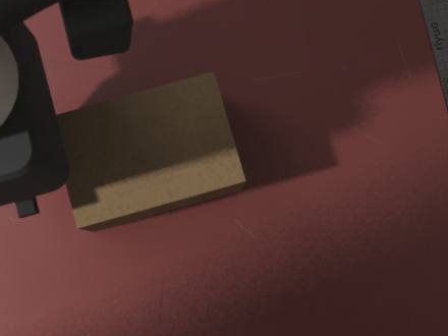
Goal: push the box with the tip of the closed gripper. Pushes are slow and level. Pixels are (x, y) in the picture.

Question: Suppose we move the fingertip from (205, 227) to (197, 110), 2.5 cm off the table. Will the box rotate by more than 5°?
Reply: Yes
